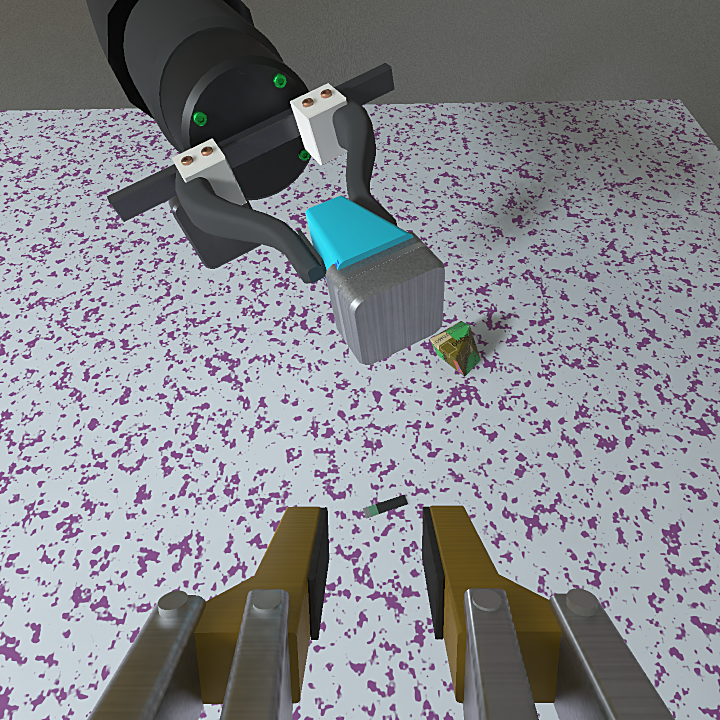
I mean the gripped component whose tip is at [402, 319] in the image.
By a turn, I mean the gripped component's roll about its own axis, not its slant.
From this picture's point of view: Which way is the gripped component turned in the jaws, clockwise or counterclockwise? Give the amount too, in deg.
clockwise, 6°
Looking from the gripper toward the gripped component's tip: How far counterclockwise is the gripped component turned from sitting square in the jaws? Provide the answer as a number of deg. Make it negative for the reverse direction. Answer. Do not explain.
+6
